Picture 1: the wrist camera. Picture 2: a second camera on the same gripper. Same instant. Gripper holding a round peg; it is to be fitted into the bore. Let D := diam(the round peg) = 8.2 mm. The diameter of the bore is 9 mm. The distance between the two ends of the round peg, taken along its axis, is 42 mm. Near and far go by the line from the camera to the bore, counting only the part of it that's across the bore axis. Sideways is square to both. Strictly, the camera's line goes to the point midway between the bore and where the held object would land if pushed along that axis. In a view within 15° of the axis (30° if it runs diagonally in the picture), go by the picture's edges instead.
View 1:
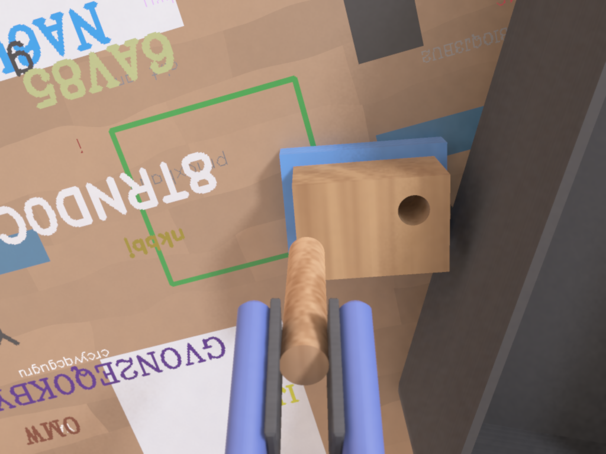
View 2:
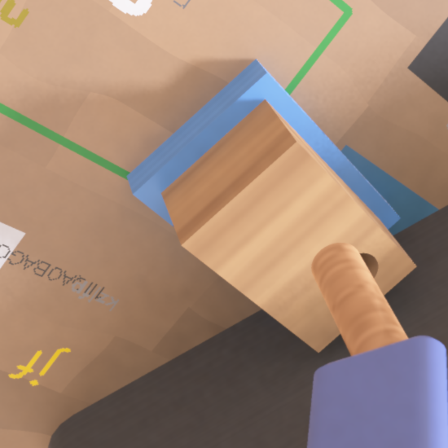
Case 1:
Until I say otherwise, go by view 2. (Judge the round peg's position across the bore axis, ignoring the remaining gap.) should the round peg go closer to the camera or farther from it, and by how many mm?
farther from the camera, 30.0 mm
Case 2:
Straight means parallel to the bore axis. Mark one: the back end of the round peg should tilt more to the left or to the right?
right
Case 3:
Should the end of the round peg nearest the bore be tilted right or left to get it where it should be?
left
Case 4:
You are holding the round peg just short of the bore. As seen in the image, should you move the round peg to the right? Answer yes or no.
Yes
